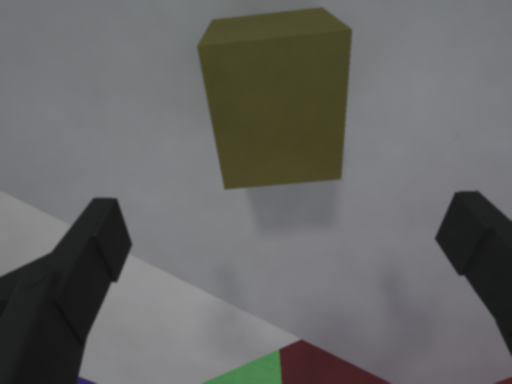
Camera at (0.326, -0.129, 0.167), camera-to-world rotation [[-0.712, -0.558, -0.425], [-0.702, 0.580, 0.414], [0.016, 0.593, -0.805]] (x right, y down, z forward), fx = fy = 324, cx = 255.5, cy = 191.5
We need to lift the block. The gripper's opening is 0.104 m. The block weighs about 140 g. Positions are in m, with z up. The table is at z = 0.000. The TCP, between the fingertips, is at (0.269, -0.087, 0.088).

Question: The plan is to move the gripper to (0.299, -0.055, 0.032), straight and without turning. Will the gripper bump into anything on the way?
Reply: Yes

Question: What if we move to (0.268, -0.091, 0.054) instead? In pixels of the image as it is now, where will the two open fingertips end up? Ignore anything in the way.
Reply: (159, 162) and (415, 157)
